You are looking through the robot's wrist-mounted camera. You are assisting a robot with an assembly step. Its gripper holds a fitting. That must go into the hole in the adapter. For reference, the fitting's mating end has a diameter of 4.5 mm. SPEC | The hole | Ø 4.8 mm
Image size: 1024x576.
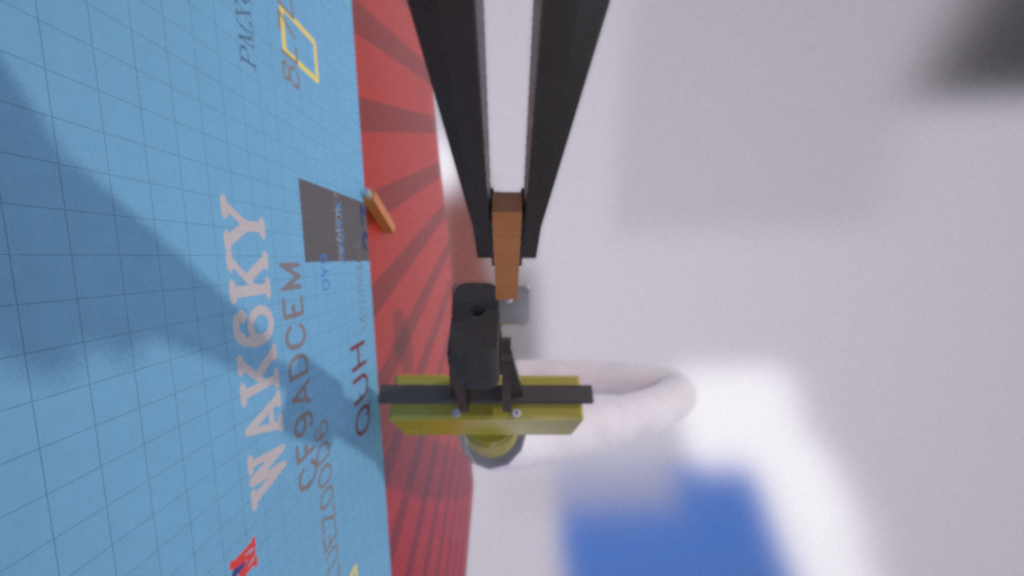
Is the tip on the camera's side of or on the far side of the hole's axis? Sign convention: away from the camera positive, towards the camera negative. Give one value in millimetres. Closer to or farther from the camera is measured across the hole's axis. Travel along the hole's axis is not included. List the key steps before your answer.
Tip at (506, 298), hole at (477, 310)
Gap along the axis ≈ 2.5 mm
Pushed straight in, it lands at (506, 302)
Its miss has a component of 6.1 px away from the camera
Scale that way ≈ 2.45 px/mm
Offset = 6.1 / 2.45 = 2.5 mm
Final answer: +2.5
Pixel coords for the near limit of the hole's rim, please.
(478, 316)
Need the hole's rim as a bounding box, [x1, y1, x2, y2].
[471, 304, 484, 316]
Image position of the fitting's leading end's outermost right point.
(512, 298)
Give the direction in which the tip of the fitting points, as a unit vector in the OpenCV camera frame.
[-0.02, 0.54, 0.84]
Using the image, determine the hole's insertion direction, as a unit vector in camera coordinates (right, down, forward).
[-0.02, 0.54, 0.84]
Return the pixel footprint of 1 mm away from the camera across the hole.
2.5
